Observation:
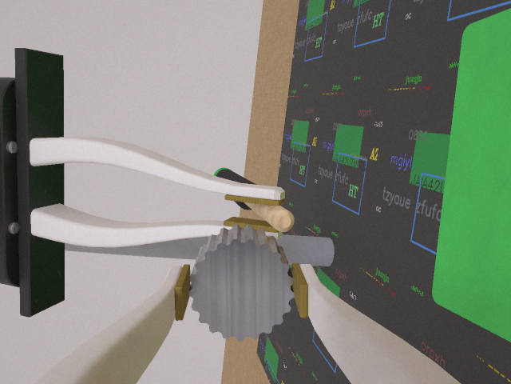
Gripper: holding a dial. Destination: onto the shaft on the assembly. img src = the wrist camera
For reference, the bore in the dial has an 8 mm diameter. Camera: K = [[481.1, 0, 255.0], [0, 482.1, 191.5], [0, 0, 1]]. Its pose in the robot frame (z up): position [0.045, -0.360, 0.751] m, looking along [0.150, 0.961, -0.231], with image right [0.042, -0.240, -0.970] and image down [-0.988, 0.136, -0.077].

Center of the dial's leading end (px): [241, 269]
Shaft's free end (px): [284, 221]
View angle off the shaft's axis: 19°
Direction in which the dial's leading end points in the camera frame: [-0.03, -0.14, 0.99]
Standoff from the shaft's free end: 2.8 mm
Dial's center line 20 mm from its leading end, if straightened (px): [253, 289]
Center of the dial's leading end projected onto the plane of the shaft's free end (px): [240, 267]
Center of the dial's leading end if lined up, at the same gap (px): [287, 223]
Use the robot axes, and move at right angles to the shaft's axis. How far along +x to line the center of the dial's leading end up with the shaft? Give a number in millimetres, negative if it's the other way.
+15.8
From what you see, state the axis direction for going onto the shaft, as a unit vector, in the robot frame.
[0.26, 0.96, -0.01]
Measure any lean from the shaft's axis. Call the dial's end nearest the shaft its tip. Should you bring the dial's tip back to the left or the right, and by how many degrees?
The left, 10°
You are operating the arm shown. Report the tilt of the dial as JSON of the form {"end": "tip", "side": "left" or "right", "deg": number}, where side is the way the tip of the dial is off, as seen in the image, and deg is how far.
{"end": "tip", "side": "right", "deg": 10}
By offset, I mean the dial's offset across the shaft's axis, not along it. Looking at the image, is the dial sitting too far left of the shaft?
Yes
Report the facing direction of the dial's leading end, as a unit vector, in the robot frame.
[0.28, 0.94, -0.19]
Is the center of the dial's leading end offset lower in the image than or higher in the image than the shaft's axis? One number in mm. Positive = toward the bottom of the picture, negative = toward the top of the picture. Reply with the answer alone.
+14.9
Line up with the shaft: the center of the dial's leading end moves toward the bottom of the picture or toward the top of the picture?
Up
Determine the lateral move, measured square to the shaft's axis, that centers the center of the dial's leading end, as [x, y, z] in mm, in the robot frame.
[15.8, -4.5, -13.8]
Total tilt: 10°
